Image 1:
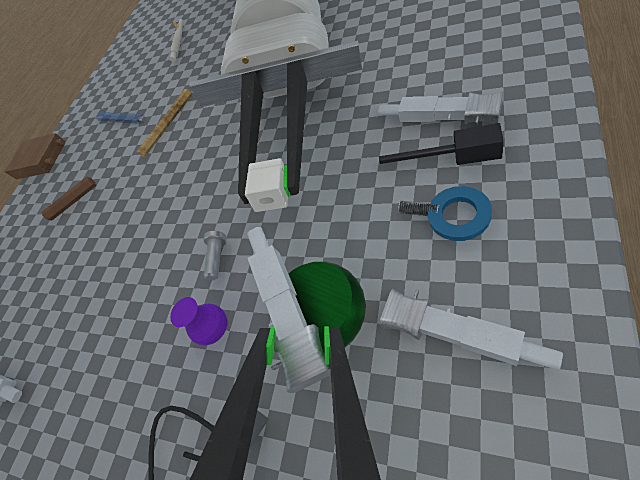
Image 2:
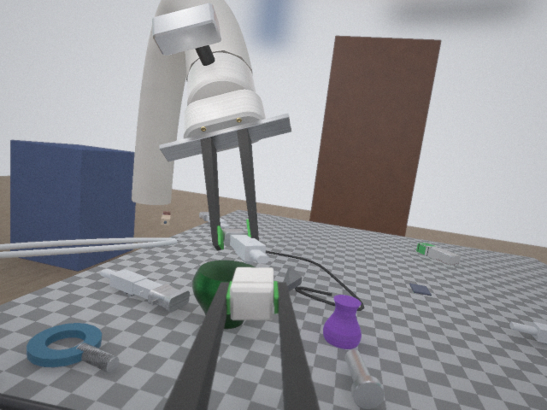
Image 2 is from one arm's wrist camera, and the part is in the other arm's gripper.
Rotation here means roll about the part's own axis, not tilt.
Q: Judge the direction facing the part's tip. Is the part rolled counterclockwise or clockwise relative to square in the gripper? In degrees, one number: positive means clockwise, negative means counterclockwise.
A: 18
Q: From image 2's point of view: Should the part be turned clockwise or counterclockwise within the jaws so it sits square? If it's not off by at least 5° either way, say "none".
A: counterclockwise
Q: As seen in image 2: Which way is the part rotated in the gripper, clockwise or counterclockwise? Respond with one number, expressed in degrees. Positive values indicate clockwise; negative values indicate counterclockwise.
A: 18
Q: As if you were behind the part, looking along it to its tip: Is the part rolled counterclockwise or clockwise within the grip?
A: counterclockwise
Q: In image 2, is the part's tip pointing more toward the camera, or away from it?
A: toward
